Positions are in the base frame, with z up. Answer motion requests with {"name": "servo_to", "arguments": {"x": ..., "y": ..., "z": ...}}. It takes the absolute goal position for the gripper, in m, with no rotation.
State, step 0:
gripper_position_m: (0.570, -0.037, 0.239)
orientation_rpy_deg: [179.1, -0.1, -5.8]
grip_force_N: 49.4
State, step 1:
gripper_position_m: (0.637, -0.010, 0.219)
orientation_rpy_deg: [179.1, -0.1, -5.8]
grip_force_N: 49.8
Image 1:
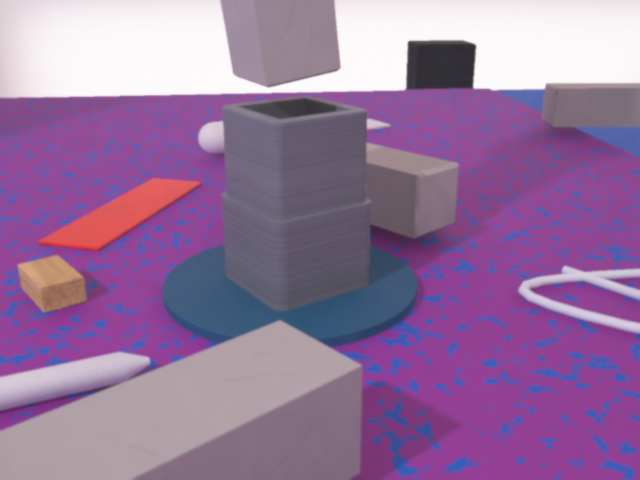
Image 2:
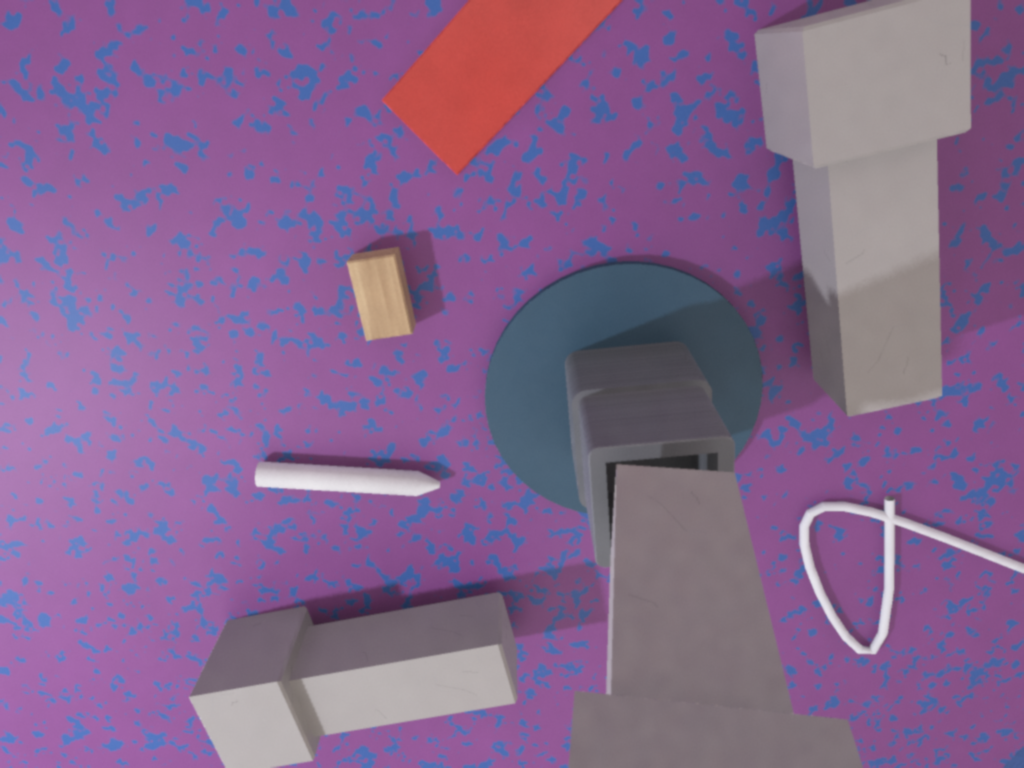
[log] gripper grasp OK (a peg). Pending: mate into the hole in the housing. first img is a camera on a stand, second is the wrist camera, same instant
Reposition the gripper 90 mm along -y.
{"name": "servo_to", "arguments": {"x": 0.637, "y": -0.100, "z": 0.219}}

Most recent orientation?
[179.1, -0.1, -5.8]

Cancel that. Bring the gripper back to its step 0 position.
{"name": "servo_to", "arguments": {"x": 0.570, "y": -0.037, "z": 0.239}}
